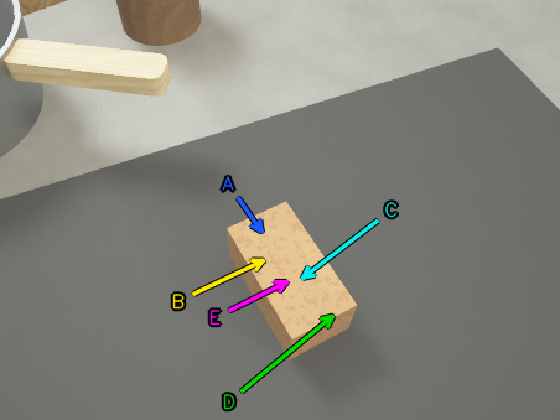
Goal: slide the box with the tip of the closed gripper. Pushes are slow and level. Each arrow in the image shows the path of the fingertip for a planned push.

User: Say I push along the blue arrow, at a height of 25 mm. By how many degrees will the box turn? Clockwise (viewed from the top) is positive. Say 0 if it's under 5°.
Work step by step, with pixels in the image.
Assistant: The push goes from [238, 198] to [261, 231].
In the image, it goes mostly down.
The center of mass is at [287, 278]. Projected to the push's height, it's at [288, 270].
The push's line passes through the center of mass.
Pushing down, through the center of mass, slides it with almost no turn.
Answer: 0
